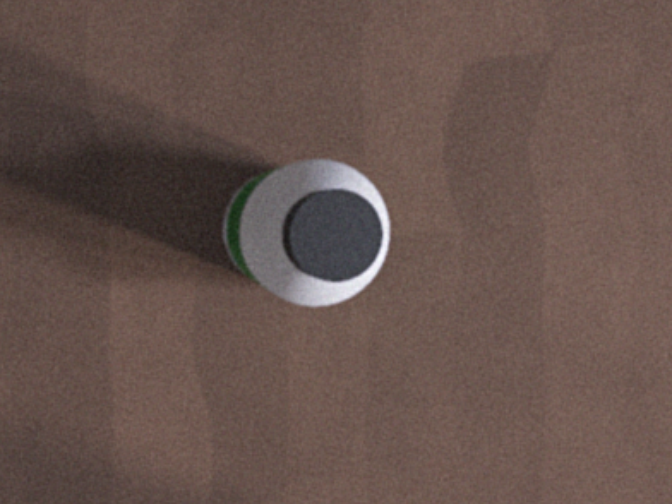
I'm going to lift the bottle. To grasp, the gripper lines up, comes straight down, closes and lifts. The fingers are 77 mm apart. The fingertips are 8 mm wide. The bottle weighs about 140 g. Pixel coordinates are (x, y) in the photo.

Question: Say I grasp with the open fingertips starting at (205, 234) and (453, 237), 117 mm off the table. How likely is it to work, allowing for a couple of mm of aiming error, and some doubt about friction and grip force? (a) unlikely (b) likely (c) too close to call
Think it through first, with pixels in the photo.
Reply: Way in: clear.
The fingers overlap it by 14 mm from their tips.
Width at the pads: 27 mm
Once gripped, the pads press on it head-on.
Weight: about 140 g
Center of mass: (300, 231), 0 mm horizontally from the middle of where it's gripped
The pads can hold that.
Answer: b
